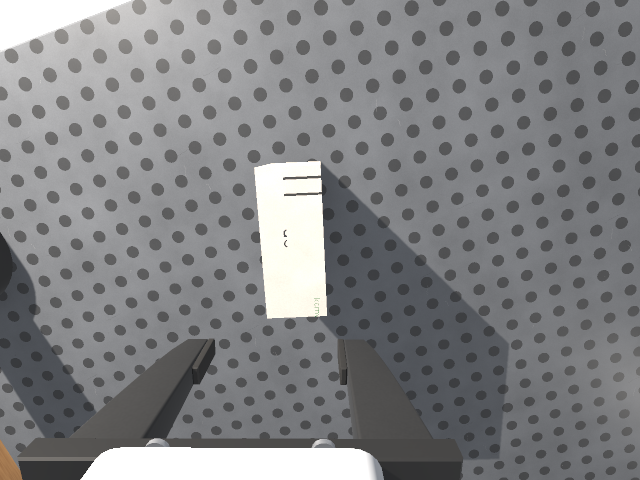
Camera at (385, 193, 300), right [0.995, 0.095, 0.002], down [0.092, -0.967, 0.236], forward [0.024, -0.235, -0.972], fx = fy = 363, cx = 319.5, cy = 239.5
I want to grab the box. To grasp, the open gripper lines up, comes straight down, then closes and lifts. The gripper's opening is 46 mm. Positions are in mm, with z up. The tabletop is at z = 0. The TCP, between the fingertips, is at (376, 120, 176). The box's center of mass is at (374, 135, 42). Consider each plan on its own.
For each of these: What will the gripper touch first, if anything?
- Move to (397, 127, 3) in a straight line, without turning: The box
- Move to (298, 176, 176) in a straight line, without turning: Nothing
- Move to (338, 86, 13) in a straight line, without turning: The box
